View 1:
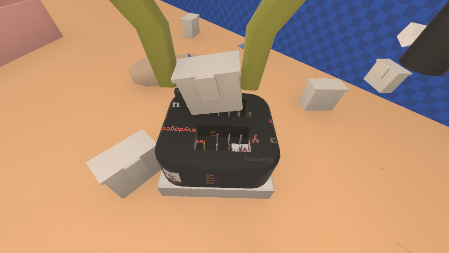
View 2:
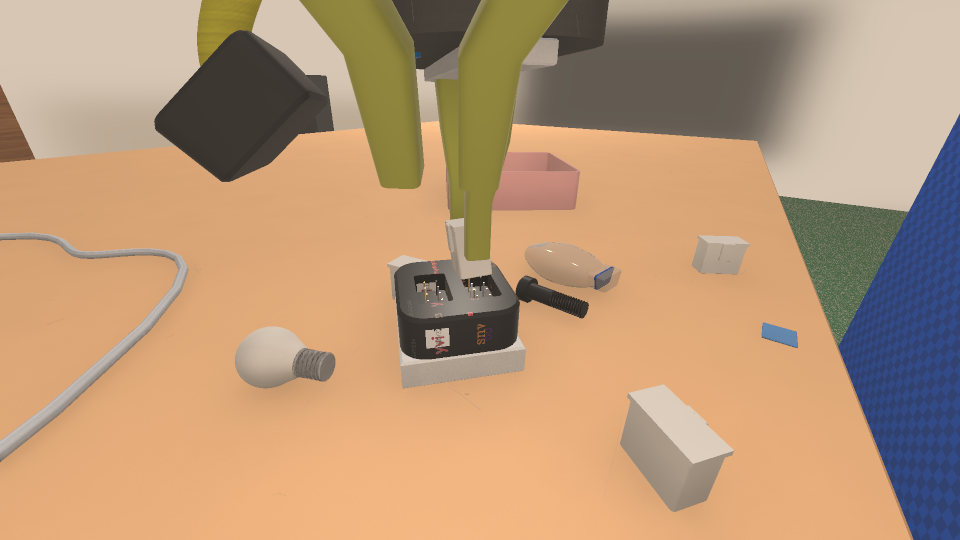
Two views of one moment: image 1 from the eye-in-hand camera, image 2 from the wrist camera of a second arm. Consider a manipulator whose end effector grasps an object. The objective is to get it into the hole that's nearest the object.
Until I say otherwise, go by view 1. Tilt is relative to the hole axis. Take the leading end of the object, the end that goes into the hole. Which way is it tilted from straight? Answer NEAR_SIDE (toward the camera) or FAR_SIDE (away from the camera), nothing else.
FAR_SIDE

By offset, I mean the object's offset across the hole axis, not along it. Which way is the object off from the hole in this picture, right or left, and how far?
Left, 4 mm

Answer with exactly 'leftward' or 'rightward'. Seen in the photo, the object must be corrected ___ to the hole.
rightward

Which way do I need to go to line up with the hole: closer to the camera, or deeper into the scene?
Deeper into the scene.

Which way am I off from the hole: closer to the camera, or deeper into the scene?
Closer to the camera.

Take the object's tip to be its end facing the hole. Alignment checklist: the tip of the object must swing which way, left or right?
left
